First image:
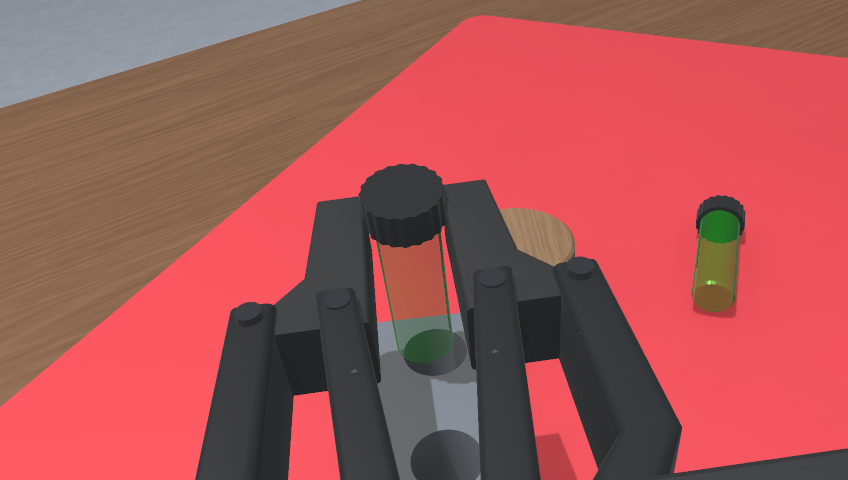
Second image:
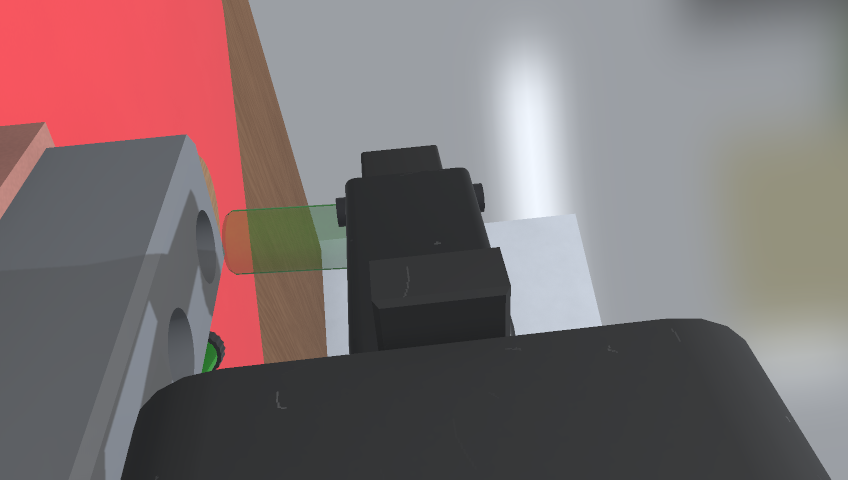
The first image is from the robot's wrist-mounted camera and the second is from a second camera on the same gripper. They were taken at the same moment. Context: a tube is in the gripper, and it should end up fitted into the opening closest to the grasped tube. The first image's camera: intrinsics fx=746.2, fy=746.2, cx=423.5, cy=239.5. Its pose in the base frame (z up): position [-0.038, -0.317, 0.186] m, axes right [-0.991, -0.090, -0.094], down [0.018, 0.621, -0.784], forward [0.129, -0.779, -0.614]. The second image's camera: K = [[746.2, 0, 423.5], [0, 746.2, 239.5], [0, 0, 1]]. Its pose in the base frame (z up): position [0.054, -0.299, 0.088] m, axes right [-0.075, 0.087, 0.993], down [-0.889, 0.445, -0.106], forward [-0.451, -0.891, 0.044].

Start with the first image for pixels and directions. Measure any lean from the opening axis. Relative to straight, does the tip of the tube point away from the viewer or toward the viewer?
away

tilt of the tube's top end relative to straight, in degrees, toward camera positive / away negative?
+5.8°

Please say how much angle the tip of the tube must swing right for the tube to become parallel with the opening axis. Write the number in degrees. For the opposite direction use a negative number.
-0.8

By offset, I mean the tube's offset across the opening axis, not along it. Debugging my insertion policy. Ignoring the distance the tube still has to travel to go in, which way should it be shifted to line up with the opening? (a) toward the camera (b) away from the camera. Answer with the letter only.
b

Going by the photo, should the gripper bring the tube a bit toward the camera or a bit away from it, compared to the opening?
A bit away from the camera, 2 mm.

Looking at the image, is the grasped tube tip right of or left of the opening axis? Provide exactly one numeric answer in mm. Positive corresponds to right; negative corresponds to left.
-2

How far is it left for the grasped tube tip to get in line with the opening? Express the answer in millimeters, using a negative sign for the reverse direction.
-2
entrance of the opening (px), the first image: [435, 351]
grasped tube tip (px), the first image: [425, 342]
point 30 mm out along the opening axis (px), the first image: [423, 260]
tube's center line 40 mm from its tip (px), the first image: [406, 222]
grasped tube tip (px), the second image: [231, 242]
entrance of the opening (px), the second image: [206, 246]
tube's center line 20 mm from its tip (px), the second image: [324, 237]
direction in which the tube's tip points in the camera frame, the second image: [-1.00, 0.06, 0.04]
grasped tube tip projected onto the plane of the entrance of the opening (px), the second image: [202, 245]
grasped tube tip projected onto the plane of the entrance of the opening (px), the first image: [427, 359]

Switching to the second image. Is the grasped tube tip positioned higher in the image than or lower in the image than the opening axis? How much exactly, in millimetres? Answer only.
0 mm
